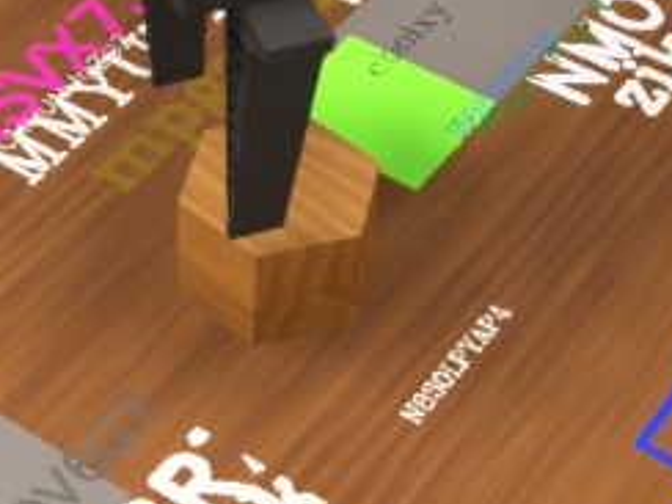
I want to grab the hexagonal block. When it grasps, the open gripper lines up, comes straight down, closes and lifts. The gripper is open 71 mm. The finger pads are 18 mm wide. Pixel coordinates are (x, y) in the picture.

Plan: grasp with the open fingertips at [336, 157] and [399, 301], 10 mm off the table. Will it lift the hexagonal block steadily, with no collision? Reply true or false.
false
